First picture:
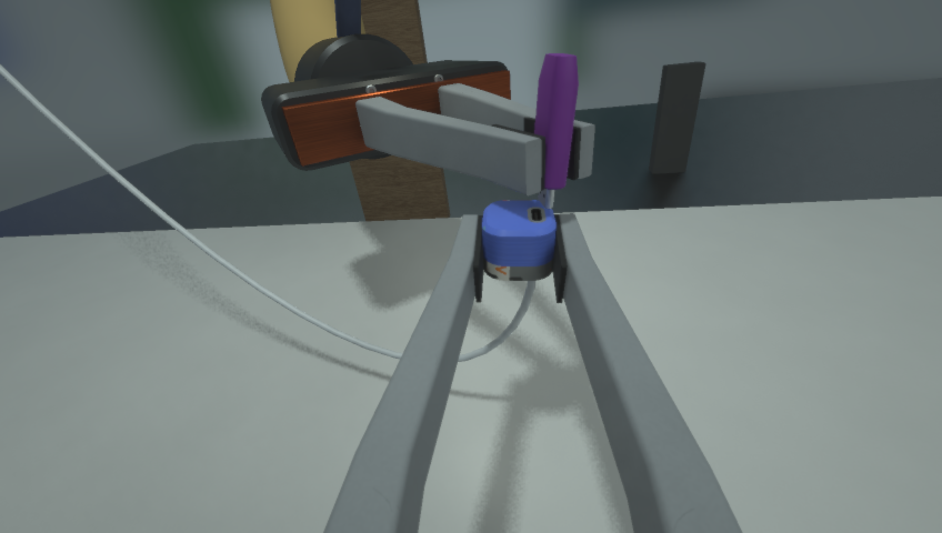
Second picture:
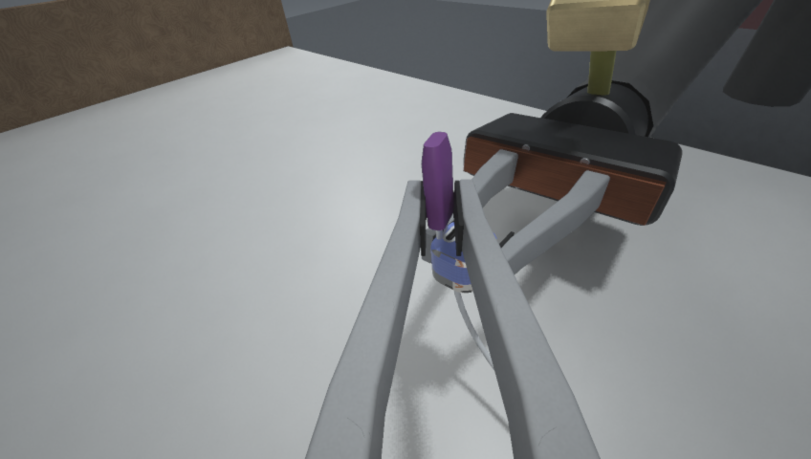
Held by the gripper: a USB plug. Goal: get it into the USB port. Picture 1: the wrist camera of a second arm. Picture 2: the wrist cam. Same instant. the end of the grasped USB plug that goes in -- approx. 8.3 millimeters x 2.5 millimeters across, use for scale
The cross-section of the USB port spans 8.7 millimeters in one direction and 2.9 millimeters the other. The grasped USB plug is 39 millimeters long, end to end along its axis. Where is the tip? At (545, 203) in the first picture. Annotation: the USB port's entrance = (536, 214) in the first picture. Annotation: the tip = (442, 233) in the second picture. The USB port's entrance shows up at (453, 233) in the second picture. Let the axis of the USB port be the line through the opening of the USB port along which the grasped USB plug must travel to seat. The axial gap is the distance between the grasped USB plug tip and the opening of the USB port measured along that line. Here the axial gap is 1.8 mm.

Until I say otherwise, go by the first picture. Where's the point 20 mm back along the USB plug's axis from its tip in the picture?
(552, 134)
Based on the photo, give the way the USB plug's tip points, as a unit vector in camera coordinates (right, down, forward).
[0.01, 0.84, 0.54]
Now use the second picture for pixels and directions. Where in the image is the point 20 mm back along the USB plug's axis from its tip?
(439, 189)
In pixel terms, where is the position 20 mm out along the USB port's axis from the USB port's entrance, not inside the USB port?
(453, 191)
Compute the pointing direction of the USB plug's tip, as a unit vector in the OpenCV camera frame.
[0.12, 0.76, 0.64]
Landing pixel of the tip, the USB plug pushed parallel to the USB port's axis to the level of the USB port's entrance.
(442, 236)
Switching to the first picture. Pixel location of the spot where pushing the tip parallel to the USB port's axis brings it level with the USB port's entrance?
(544, 209)
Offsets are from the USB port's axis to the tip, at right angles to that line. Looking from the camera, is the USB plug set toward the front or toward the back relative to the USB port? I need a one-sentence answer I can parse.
It is set toward the back.
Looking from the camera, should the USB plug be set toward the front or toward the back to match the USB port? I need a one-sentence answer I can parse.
It should be set toward the front.
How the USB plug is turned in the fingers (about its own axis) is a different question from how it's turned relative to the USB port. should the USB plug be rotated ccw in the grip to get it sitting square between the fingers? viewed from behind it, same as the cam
yes
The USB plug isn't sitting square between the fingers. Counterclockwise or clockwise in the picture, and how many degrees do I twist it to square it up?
Counterclockwise, 21.1°
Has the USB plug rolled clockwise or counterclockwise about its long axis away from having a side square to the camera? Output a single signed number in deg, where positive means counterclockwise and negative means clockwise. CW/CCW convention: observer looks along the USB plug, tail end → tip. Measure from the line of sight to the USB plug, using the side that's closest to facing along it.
20.4
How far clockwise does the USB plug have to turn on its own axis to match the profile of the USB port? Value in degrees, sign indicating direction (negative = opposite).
13.6
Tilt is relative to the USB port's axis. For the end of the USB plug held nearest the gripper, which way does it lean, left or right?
right
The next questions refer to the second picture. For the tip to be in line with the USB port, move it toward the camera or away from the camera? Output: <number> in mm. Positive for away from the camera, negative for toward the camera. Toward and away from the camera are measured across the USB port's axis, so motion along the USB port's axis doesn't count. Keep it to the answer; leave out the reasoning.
1.6
